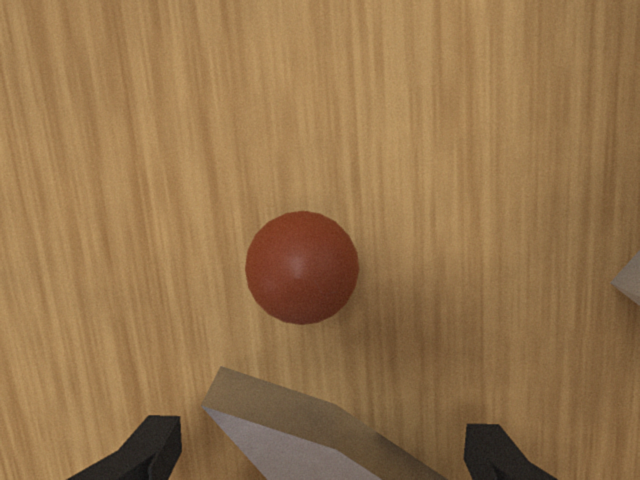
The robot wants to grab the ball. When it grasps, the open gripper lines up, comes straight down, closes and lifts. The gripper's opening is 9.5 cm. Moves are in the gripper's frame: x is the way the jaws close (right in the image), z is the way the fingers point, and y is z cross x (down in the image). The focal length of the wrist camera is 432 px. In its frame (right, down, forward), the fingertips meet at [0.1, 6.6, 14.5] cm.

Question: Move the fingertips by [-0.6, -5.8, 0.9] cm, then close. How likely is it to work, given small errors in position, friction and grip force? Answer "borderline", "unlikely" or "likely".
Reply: borderline

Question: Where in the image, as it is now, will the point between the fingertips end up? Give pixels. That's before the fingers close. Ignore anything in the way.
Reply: [308, 262]

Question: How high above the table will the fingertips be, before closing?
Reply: 2.7 cm

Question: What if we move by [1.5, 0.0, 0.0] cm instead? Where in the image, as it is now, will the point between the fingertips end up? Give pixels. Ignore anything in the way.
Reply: [366, 438]

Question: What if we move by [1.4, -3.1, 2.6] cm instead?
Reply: [362, 321]
